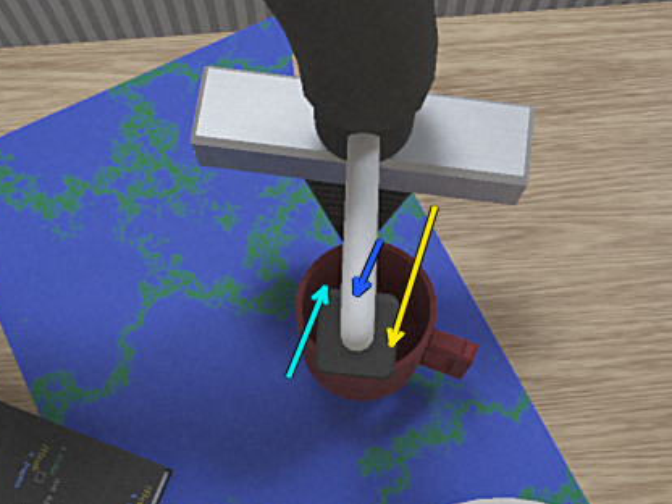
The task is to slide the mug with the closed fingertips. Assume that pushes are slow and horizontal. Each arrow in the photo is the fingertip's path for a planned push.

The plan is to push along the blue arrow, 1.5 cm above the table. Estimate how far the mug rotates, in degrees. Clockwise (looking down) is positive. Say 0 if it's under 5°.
-11
